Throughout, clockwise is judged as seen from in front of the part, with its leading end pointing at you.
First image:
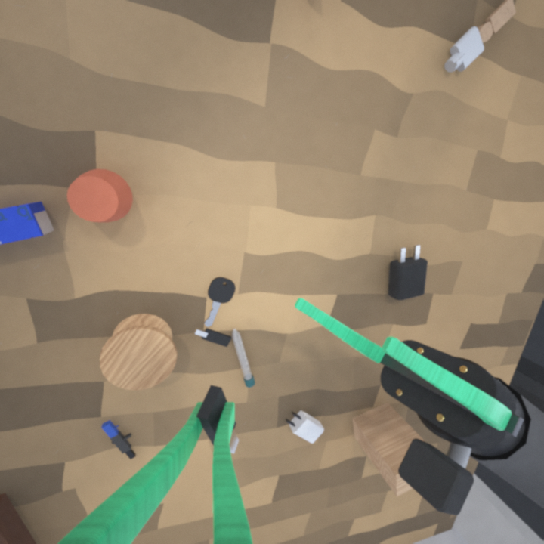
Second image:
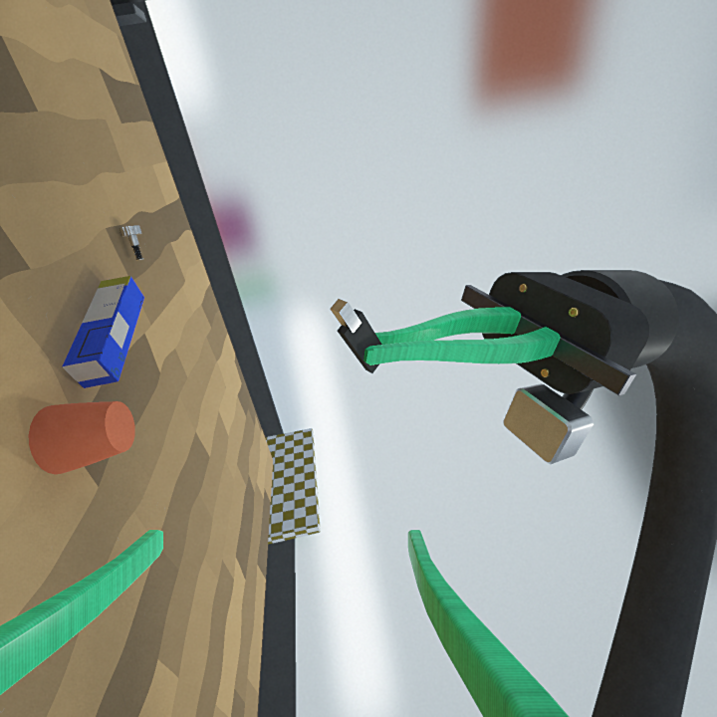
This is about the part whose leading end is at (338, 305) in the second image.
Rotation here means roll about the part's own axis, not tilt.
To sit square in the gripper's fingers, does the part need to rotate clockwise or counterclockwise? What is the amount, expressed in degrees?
17° clockwise
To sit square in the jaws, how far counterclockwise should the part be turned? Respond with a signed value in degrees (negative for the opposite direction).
-17
